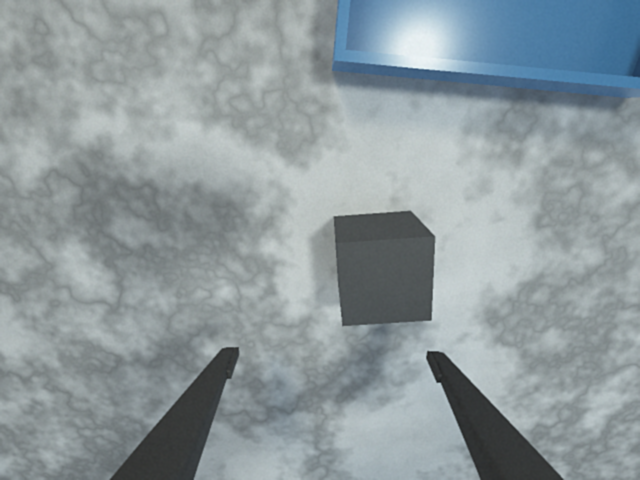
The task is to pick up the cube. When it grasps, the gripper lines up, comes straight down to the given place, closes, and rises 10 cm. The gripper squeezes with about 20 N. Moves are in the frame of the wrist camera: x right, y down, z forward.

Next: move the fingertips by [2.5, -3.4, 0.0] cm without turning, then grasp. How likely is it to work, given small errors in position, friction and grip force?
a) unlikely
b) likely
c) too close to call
b
